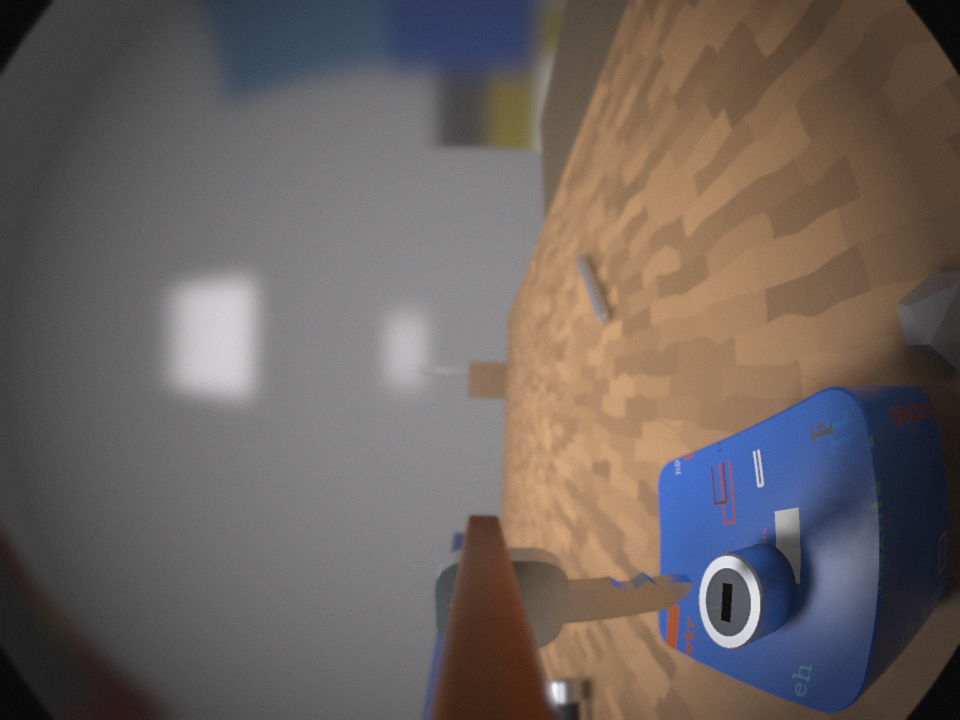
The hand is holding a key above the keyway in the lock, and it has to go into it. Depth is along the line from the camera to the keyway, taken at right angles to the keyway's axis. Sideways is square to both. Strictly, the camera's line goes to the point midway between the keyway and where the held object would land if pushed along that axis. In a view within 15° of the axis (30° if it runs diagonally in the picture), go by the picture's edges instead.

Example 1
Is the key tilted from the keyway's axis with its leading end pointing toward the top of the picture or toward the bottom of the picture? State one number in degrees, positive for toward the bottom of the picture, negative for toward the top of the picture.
+1

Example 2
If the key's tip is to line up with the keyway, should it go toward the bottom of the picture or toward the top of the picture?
Down

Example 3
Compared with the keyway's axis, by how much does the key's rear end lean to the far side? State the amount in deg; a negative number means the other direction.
+1

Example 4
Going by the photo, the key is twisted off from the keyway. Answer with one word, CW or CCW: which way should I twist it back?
CCW

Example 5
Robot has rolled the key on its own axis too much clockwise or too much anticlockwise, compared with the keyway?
clockwise
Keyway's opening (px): (726, 602)
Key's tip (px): (687, 583)
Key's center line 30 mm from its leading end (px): (505, 604)
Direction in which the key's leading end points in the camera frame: [1.00, 0.03, -0.03]
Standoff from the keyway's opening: 0.86 cm
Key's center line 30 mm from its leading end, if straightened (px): (505, 605)
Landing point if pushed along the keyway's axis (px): (726, 573)
